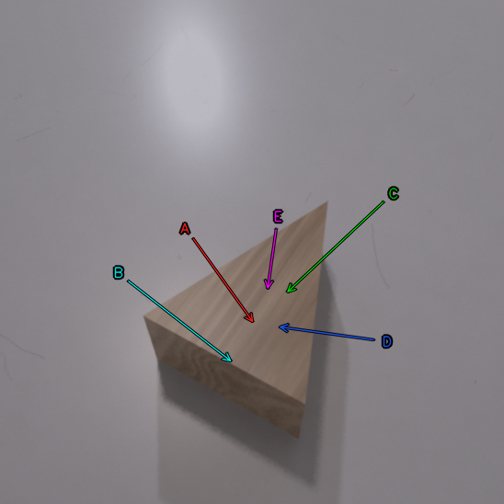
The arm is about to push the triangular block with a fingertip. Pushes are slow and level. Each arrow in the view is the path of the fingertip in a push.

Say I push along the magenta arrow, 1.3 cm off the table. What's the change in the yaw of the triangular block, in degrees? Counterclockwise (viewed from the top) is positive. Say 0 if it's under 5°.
-18
